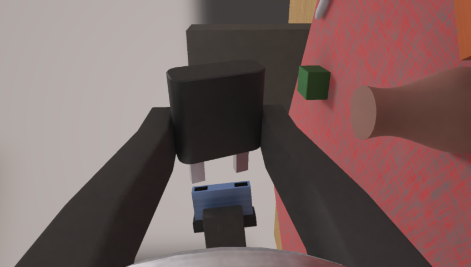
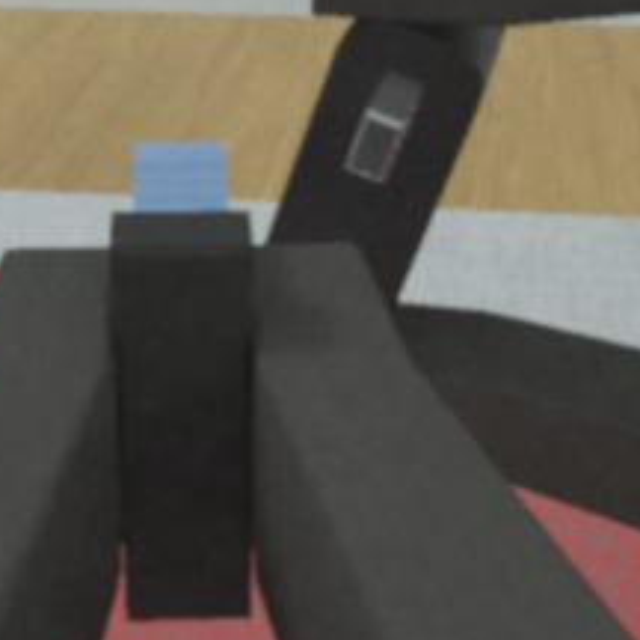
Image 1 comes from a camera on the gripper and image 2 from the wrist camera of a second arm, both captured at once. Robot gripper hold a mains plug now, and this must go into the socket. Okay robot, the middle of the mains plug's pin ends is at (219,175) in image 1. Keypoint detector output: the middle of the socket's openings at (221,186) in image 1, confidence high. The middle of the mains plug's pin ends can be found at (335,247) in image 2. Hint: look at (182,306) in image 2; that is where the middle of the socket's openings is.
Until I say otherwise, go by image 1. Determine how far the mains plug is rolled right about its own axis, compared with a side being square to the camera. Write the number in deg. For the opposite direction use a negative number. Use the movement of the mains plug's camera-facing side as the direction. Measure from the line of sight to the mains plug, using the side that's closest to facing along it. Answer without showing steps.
+18
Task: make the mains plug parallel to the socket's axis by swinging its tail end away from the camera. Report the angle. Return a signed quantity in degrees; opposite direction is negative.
+16
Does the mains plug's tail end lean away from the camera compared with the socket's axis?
No
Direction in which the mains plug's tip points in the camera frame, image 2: [-0.21, 0.43, -0.88]
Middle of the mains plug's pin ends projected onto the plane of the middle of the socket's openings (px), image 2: (348,310)
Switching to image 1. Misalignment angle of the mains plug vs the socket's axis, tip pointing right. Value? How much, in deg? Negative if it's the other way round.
-4
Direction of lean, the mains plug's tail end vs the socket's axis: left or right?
Right
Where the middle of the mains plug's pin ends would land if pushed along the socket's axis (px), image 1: (222,199)
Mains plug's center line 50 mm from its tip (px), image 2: (403,109)
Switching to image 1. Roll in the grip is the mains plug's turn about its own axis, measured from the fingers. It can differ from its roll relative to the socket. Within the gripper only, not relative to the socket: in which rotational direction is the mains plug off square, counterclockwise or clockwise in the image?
Counterclockwise
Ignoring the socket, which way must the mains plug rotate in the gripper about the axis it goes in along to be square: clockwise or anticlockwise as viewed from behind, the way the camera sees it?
clockwise
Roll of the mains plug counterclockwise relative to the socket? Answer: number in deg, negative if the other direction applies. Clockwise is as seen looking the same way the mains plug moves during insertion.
+18
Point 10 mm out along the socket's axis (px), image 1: (219,169)
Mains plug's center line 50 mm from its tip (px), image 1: (216,76)
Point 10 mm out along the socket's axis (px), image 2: (181,258)
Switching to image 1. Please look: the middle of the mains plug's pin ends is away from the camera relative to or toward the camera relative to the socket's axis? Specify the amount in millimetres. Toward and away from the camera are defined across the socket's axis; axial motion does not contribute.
Toward, 15 mm
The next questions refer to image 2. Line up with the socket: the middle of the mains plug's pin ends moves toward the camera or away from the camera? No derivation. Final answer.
Toward
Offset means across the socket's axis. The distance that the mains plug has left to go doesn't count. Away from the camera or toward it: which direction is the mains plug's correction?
Toward the camera.
